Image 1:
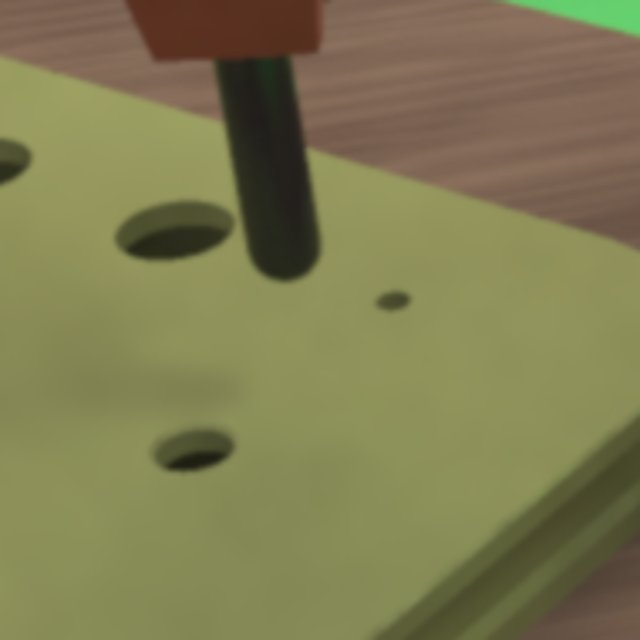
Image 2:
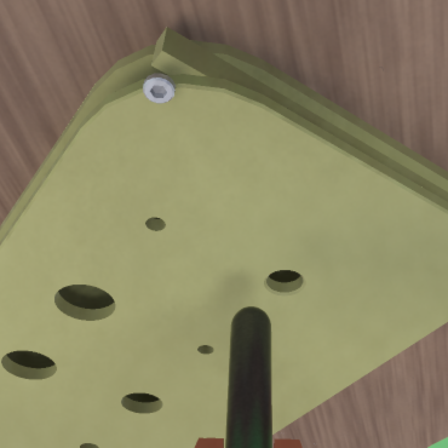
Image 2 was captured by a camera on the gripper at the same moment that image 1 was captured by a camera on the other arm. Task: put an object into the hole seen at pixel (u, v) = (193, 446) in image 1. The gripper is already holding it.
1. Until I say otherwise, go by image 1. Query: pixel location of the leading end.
(289, 276)
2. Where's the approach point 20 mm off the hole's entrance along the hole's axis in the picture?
(152, 243)
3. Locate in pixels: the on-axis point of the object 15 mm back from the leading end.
(262, 118)
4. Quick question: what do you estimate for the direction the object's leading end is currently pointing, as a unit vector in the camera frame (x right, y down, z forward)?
[0.04, 0.82, 0.57]
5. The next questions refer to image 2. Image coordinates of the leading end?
(251, 310)
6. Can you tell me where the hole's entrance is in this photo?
(284, 283)
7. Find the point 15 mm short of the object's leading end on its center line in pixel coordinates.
(249, 399)
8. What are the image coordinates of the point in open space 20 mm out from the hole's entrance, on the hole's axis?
(287, 385)
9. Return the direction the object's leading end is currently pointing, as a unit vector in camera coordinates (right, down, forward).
[0.01, -0.67, 0.75]
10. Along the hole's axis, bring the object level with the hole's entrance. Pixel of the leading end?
(252, 248)
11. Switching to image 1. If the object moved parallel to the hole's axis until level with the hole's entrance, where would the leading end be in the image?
(311, 402)
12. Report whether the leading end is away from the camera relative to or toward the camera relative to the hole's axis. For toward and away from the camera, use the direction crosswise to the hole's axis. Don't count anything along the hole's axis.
away
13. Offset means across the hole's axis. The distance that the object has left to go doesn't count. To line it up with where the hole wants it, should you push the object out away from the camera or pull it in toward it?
Pull in
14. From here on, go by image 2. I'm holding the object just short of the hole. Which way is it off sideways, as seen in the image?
Left.
